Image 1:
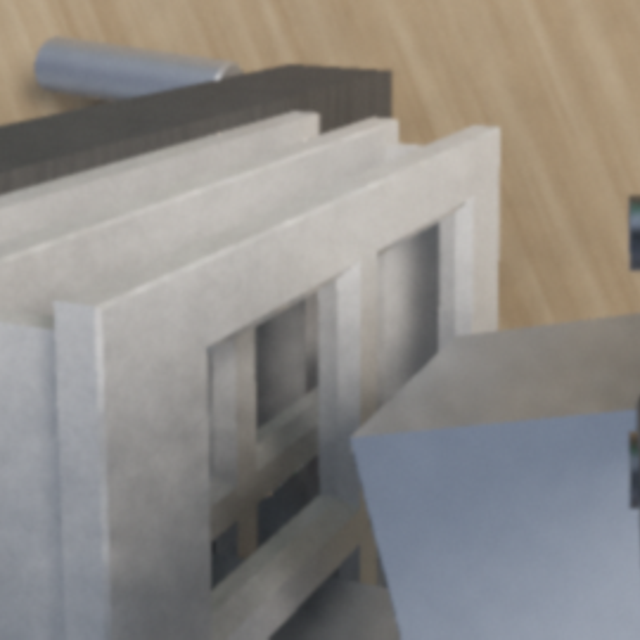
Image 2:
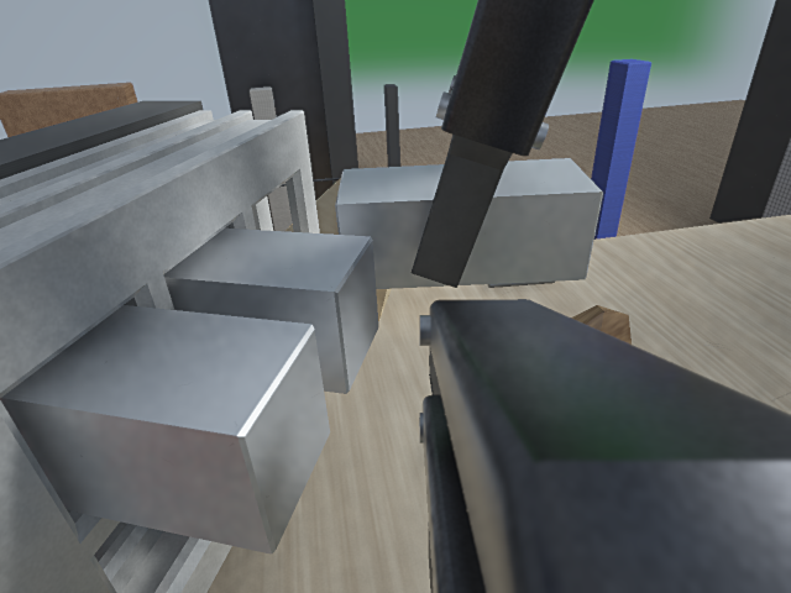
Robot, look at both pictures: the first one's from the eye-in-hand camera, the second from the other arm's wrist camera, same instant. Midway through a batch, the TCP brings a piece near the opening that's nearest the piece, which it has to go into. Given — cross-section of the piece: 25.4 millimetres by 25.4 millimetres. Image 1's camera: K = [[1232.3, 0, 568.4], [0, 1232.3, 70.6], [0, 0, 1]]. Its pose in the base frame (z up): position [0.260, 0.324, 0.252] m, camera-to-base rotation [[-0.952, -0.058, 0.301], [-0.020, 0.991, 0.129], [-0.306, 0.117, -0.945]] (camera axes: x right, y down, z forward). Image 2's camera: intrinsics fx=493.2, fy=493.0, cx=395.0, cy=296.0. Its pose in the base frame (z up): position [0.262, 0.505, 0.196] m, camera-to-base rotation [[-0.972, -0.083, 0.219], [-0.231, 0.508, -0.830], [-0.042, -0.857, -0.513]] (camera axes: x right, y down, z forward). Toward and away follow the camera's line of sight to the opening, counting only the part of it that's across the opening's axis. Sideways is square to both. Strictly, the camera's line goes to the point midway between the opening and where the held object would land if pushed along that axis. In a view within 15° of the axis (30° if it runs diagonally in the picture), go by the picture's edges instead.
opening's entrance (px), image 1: (293, 438)
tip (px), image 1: (433, 498)
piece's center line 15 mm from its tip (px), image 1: (568, 488)
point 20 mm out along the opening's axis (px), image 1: (460, 466)
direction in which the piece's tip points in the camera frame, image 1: [-0.93, 0.18, 0.33]
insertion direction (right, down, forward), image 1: [-0.95, -0.06, 0.30]
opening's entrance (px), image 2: (286, 237)
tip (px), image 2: (343, 228)
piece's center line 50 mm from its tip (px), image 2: (521, 220)
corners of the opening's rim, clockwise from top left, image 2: (256, 209), (298, 176), (310, 258), (274, 300)
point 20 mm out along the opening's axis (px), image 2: (350, 241)
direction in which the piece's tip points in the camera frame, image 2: [-1.00, 0.05, 0.01]
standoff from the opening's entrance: 19 mm
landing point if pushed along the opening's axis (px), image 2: (281, 225)
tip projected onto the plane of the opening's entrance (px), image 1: (271, 470)

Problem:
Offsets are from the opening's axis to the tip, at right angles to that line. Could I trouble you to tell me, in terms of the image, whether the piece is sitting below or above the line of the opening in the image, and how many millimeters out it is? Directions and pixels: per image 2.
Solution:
Above, 3 mm

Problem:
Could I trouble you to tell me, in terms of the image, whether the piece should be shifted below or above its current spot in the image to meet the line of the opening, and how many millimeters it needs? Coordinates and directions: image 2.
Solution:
Below, 3 mm

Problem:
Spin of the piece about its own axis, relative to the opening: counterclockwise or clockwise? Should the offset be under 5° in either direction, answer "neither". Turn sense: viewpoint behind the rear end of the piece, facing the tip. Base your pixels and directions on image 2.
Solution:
neither

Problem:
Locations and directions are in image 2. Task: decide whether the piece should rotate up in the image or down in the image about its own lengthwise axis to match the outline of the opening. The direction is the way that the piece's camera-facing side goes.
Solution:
up

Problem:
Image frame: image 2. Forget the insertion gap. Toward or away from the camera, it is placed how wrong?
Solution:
Too much toward the camera

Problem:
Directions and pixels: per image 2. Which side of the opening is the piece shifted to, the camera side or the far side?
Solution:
The camera side, 3 mm.

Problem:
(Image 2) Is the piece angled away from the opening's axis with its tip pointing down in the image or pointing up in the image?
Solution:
down

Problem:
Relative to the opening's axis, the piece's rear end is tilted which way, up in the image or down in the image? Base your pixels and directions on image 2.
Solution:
up

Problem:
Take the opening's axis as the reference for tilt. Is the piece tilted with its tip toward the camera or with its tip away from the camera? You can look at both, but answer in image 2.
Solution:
It's tilted 13° with its tip toward the camera.

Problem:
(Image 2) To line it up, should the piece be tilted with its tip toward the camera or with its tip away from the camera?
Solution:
Tilt it 13° with its tip away from the camera.

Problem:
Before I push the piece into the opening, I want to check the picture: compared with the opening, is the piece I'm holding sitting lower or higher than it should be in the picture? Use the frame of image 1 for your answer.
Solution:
lower

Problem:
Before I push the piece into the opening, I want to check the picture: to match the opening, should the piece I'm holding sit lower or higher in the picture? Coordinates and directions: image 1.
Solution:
higher
